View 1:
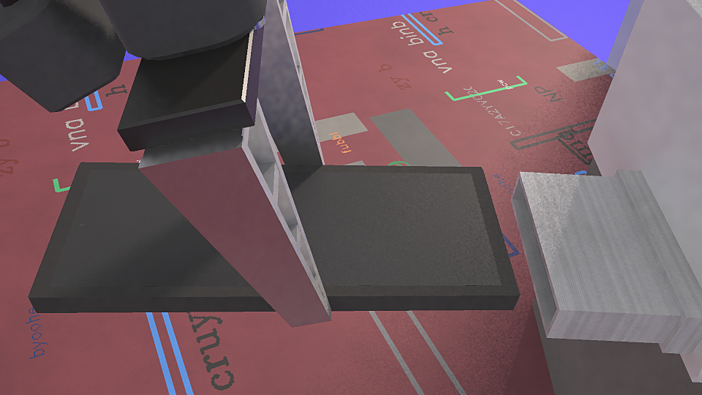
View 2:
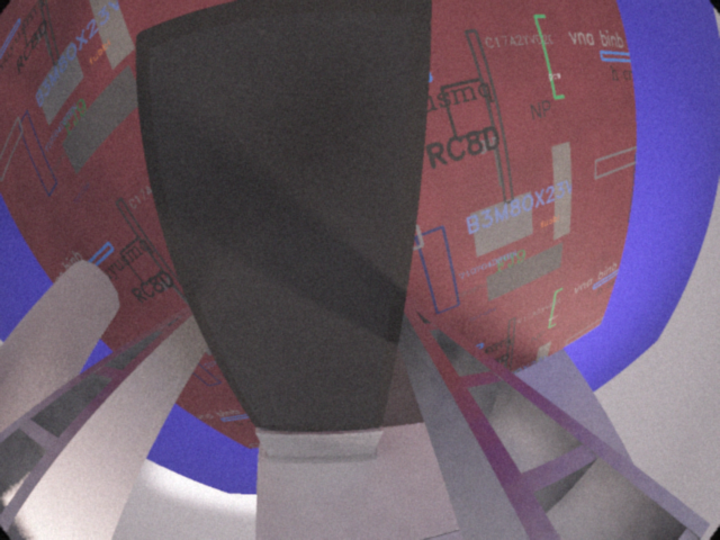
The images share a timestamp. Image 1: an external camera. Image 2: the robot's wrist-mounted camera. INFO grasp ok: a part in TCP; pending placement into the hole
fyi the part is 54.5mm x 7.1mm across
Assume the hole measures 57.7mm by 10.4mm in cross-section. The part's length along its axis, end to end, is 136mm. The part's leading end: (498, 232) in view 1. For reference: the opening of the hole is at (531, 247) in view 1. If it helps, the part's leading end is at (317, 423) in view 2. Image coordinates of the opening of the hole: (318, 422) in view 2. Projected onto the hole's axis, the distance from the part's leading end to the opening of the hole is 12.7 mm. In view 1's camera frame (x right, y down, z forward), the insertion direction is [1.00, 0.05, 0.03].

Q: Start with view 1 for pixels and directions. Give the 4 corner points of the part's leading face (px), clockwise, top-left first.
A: (483, 170), (520, 294), (515, 306), (479, 181)
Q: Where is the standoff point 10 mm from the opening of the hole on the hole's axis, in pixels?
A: (501, 245)
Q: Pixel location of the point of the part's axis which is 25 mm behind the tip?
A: (420, 232)
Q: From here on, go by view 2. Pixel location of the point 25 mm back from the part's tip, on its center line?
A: (311, 395)
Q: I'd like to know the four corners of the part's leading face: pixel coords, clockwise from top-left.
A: (259, 416), (378, 415), (379, 426), (258, 427)
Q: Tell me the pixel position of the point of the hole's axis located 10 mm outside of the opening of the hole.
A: (318, 413)
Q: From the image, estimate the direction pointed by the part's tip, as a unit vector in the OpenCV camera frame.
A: [-0.02, 0.83, 0.55]
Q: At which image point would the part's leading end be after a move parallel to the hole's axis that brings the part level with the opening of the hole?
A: (318, 434)
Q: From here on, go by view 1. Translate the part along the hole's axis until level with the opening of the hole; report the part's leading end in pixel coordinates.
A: (537, 234)
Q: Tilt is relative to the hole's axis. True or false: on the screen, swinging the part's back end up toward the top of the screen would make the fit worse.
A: False
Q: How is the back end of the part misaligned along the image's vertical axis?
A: Tilted down
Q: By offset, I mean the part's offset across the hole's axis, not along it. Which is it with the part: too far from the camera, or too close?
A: Too close to the camera, 4.8 mm.
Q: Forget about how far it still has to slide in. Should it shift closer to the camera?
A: No
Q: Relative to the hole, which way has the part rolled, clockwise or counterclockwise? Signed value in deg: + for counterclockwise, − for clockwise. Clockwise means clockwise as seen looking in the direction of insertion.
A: -2
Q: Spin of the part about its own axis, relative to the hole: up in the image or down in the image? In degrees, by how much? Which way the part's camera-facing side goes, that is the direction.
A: 2° down
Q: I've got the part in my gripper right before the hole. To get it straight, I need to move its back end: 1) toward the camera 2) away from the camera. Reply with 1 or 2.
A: 2
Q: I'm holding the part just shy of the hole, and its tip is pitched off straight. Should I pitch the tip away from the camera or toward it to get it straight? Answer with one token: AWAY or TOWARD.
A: TOWARD
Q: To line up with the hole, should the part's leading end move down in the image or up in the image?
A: down
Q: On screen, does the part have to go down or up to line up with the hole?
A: Down
